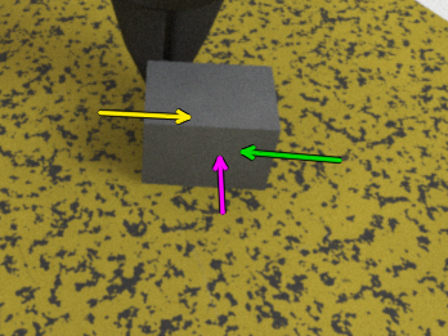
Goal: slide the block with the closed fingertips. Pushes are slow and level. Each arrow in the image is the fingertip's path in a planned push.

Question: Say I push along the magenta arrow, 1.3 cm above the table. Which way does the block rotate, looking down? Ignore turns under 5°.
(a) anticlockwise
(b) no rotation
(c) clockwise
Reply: a
